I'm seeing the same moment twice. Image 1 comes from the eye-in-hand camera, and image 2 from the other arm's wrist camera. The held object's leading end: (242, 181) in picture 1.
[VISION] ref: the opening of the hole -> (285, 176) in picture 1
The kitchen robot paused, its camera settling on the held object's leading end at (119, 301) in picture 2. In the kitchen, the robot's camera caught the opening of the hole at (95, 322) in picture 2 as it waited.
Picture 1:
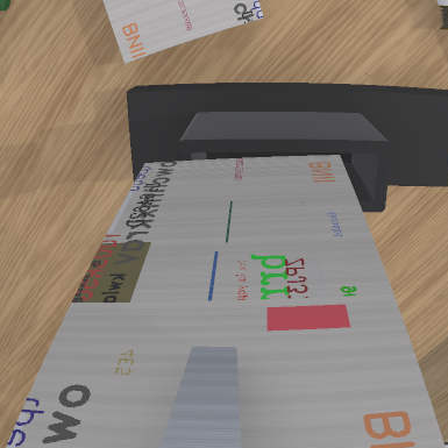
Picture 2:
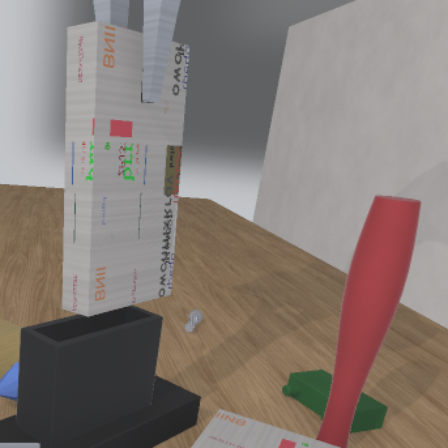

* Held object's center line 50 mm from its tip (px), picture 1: (236, 257)
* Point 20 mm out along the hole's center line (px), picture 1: (288, 195)
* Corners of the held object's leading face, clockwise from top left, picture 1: (145, 162), (339, 154), (338, 201), (152, 208)
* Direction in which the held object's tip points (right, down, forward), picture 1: [0.00, -0.51, 0.86]
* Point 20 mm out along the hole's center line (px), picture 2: (99, 285)
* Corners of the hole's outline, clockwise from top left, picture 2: (32, 329), (126, 306), (152, 316), (58, 342)
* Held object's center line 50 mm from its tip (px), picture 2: (124, 206)
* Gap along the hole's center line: 9.2 mm
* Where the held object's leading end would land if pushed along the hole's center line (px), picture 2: (117, 317)
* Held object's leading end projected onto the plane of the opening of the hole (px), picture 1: (243, 173)

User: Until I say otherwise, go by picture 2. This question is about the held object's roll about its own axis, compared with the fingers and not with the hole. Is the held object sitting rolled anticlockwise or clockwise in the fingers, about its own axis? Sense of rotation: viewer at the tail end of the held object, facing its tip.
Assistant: Anticlockwise

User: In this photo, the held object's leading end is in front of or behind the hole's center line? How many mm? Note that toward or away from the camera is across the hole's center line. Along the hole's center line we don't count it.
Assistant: Behind, 10.6 mm

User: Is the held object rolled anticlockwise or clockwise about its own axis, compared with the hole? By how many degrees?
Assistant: Anticlockwise, 2°

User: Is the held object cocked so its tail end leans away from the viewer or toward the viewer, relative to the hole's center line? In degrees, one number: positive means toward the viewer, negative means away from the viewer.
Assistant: -3
